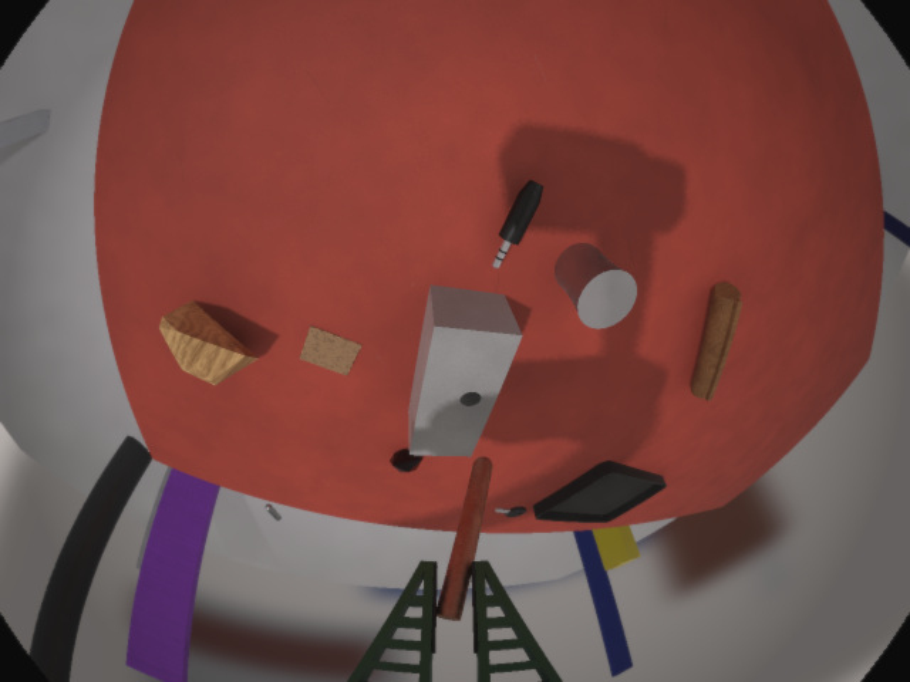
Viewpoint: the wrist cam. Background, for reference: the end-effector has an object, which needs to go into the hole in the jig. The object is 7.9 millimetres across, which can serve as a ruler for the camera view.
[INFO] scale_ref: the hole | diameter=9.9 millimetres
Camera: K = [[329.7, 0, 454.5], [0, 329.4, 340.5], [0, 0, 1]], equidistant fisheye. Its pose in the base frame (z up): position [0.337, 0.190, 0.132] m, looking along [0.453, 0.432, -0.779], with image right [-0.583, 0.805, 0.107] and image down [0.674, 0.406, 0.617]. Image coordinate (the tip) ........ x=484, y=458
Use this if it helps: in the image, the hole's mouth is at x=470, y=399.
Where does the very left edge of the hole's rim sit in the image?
x=460, y=401
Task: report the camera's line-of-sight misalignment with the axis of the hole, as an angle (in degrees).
49°
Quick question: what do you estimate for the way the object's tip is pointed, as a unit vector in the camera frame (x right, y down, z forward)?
[0.21, -0.52, 0.83]
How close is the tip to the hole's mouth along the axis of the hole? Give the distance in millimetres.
32 mm
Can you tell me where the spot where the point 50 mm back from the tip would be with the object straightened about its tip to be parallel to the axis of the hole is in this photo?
x=507, y=580
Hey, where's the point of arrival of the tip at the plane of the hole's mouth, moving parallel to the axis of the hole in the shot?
x=472, y=400
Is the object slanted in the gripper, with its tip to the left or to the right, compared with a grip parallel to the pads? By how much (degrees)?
Right, 13°
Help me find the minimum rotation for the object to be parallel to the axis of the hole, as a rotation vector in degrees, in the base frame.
[-19, -6, 0]
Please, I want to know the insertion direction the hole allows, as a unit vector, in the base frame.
[0.00, 0.00, -1.00]
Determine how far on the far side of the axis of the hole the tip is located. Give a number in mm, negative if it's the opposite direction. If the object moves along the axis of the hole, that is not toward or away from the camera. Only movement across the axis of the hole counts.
1
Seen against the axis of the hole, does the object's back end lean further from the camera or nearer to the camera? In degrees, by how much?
Nearer, 9°
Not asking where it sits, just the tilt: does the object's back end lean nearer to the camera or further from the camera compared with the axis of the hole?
Nearer
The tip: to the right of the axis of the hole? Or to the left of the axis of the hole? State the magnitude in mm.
Right, 1 mm
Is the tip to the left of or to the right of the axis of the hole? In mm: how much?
Right, 1 mm
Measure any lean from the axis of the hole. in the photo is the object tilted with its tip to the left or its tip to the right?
right
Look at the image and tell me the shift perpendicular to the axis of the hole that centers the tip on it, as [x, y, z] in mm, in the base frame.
[-0.1, -1.4, 0.0]
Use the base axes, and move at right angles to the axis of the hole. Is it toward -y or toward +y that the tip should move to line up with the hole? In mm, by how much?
-y, 1 mm
